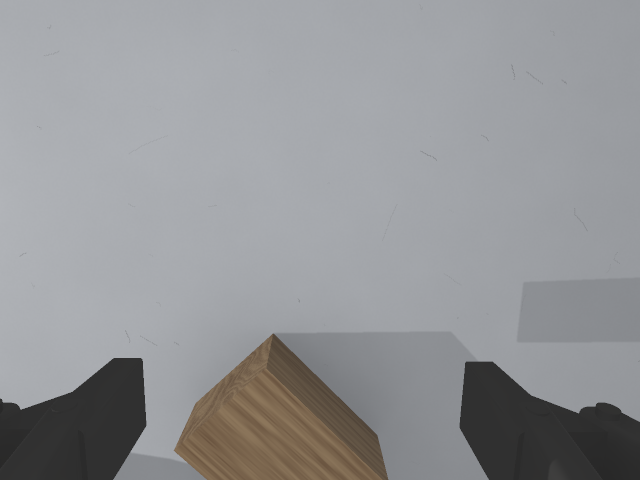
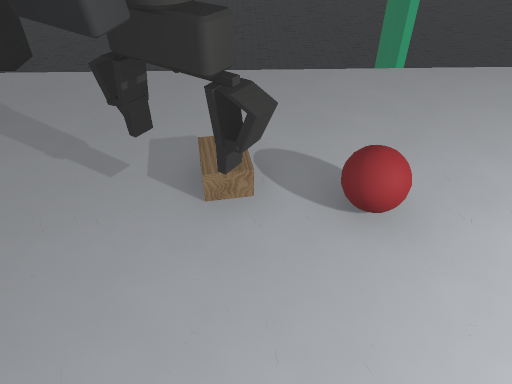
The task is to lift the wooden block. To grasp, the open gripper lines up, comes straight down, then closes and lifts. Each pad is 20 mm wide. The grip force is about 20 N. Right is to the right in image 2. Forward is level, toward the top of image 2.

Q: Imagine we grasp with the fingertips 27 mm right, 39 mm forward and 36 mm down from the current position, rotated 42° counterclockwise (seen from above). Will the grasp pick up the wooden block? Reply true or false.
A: true
